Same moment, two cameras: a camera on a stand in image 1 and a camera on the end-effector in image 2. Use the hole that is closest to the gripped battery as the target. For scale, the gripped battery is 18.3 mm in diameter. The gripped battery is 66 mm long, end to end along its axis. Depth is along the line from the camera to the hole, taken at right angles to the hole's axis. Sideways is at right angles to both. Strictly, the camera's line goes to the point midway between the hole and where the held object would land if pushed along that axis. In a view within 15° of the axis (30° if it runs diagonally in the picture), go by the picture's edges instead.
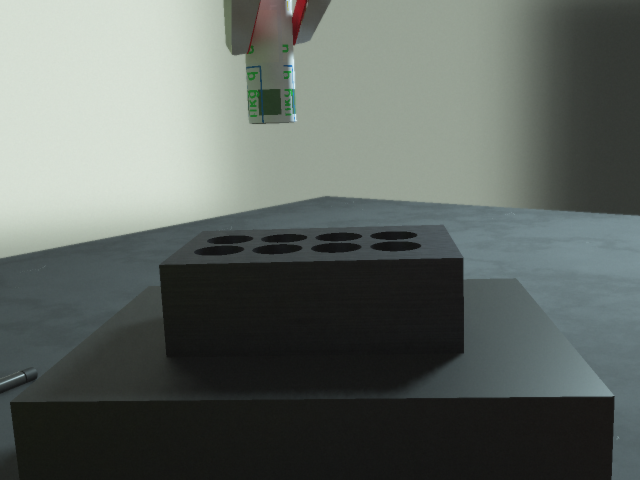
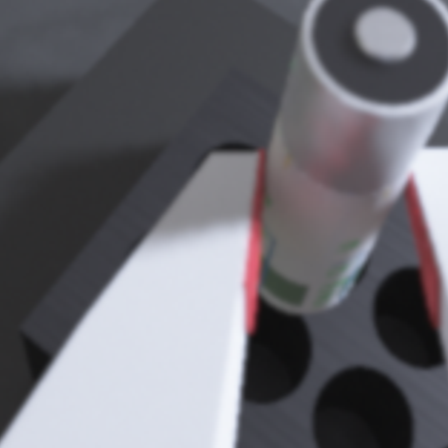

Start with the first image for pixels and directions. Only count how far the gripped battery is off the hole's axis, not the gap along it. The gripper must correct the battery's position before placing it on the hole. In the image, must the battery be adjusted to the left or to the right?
To the left
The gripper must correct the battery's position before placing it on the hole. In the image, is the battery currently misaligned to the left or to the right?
To the right
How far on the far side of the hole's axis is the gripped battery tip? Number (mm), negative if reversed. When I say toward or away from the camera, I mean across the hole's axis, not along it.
0.7
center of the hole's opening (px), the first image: [277, 249]
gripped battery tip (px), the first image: [272, 123]
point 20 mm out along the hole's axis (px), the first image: [274, 199]
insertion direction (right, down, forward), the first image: [0.04, 0.98, 0.18]
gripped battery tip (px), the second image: [301, 253]
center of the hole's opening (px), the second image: [262, 346]
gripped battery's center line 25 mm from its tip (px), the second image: [326, 188]
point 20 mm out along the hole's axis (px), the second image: [274, 314]
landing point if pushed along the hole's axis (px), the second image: [267, 345]
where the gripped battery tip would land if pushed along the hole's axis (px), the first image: [278, 248]
